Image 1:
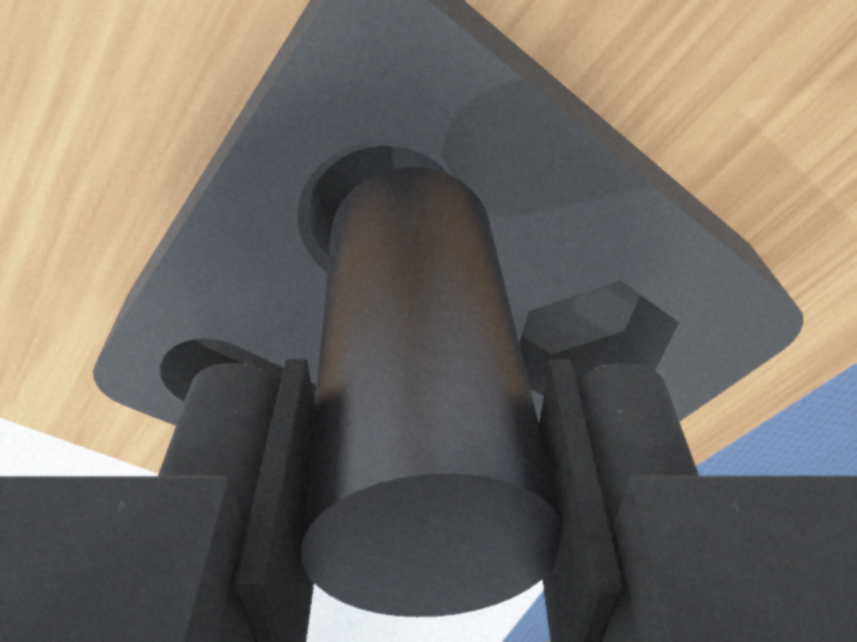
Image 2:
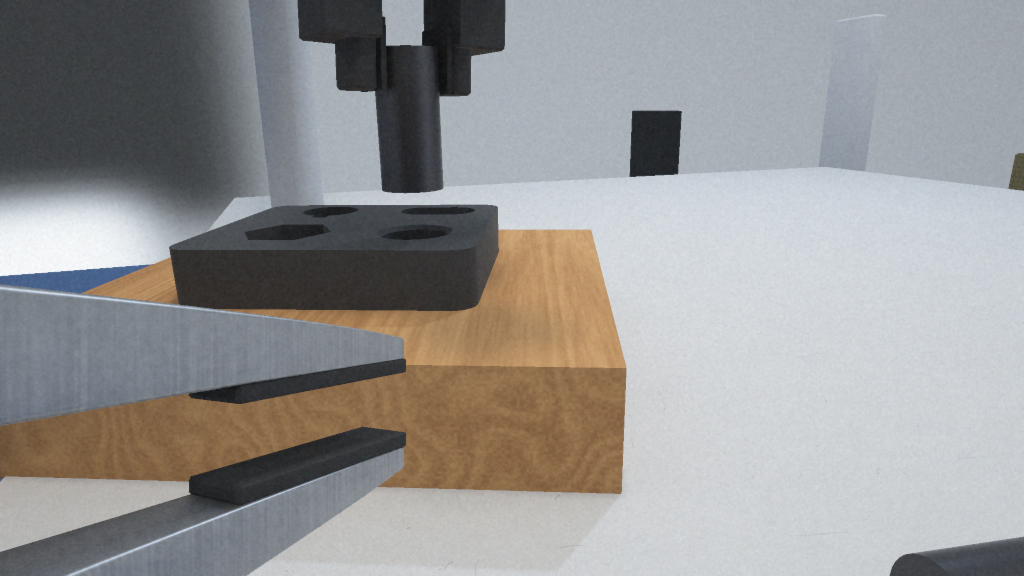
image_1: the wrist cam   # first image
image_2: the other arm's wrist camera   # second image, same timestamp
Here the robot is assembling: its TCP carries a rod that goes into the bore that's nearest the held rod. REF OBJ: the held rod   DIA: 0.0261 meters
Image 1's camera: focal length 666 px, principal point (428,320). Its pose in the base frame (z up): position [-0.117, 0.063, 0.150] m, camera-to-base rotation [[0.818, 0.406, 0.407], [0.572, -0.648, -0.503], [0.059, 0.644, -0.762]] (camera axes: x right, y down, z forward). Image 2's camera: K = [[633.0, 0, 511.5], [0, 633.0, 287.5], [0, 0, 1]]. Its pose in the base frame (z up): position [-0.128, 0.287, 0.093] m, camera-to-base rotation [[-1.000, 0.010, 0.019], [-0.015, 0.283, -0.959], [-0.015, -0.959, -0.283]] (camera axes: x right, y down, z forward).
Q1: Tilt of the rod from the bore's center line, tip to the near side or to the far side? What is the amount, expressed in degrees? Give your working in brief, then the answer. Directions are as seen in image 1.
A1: Tip at (411,239)
50 mm back along its center line: (430,497)
If it were straight, that would be at (430,497)
The difference has a component of 0.0 px to the far side
At about 5.54 px/mm, that's 0.0 / 5.54 = 0.0 mm
Its back end leans asin(0.0 / 50) = 0° that way
Final answer: 0°
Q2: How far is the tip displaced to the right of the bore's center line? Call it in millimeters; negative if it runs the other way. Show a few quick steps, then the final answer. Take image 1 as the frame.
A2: Tip at (411,239), bore at (386,222)
Gap along the axis ≈ 20.7 mm
Pushed straight in, it lands at (407,178)
Its miss has a component of 22.4 px right
Scale that way ≈ 5.21 px/mm
Offset = 22.4 / 5.21 = 4.3 mm
Final answer: 4.3
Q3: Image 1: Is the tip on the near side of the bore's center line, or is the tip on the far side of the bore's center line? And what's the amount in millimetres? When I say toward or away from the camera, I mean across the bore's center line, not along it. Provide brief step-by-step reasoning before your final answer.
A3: Image 1: tip at (411,239), bore at (386,222)
Image 2: tip at (413,189), bore at (415,231)
Let g be the gap along the axis, d the offset away from image 1's camera, and s the offset to the right in image 1
s ≈ 4.3 mm
In image 1 it looks 2.8 mm out along the axis: 0.53 g + 0.85 d - 0.03 s = 2.8
In image 2 it looks 18.3 mm out along the axis: 0.98 g + 0.17 d - 0.08 s = 18.3
Solving: g = 20.7 mm, d = -9.4 mm
Final answer: 9.4 mm to the near side
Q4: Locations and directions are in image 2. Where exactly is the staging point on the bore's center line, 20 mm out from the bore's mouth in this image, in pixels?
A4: (412,187)
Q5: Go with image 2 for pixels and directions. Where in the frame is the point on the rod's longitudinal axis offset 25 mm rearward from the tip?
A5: (409,128)
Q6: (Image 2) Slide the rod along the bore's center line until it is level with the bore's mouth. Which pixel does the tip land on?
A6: (415,236)
